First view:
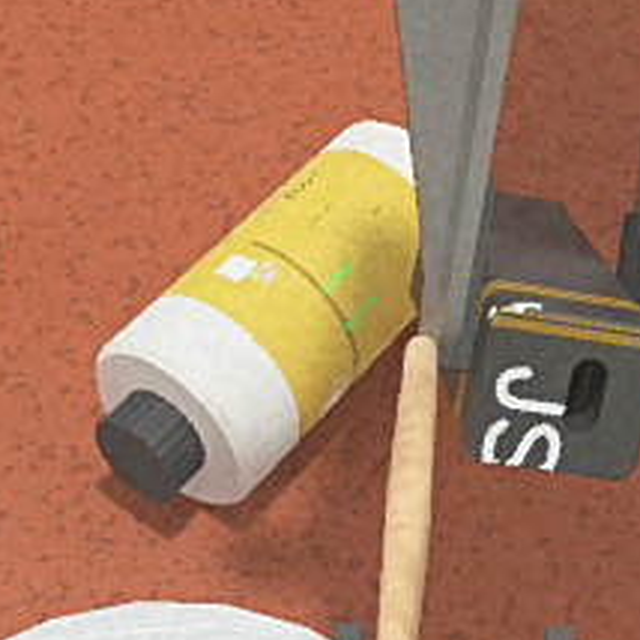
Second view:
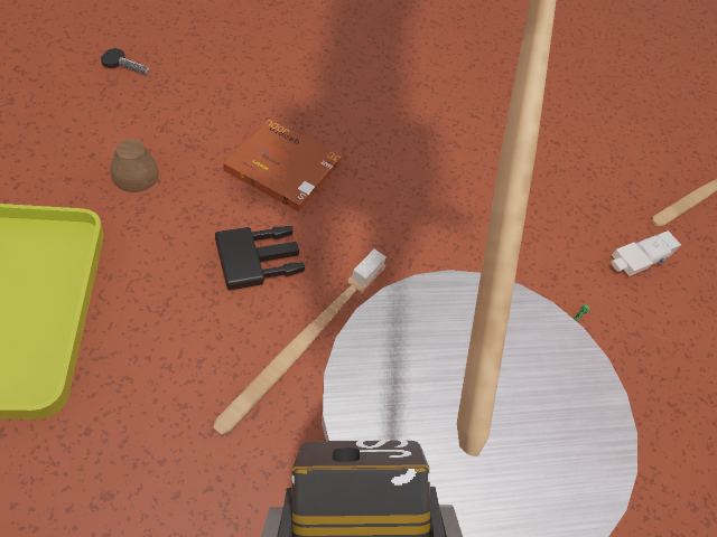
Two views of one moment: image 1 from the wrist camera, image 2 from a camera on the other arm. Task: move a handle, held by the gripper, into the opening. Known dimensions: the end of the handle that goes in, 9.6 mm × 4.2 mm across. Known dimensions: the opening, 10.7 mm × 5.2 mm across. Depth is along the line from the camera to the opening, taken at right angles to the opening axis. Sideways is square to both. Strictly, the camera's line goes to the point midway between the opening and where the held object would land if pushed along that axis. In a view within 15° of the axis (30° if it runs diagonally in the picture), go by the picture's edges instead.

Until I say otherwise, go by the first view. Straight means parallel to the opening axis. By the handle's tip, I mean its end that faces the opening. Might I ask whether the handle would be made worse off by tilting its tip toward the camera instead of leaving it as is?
No
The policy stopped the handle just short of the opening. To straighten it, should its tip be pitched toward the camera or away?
Its tip should be pitched toward the camera.
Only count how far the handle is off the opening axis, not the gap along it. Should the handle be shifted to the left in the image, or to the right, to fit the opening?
It should be shifted to the right.
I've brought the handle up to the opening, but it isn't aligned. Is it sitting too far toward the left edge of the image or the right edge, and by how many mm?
The left edge, 18.3 mm
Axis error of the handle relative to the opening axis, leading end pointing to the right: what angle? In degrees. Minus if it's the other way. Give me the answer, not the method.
5
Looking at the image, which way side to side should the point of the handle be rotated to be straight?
Left
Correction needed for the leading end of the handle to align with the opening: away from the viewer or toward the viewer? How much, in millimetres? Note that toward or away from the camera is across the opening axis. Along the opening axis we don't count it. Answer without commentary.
14.5 mm away
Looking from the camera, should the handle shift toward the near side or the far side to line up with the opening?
Far side
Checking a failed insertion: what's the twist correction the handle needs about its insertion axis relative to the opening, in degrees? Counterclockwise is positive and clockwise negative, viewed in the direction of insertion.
-11°
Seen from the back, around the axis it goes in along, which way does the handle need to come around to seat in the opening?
Clockwise
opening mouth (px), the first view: (585, 395)
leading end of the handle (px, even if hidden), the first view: (421, 365)
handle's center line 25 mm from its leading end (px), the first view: (417, 418)
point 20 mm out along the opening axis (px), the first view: (620, 455)
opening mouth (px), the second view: (346, 454)
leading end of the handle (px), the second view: (468, 450)
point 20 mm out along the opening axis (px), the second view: (344, 349)
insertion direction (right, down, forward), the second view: [0.01, 1.00, -0.04]
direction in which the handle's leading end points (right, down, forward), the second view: [-0.15, 0.99, 0.05]
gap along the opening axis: 0.7 mm
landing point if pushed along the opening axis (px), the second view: (469, 454)
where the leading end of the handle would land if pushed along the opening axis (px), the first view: (421, 363)
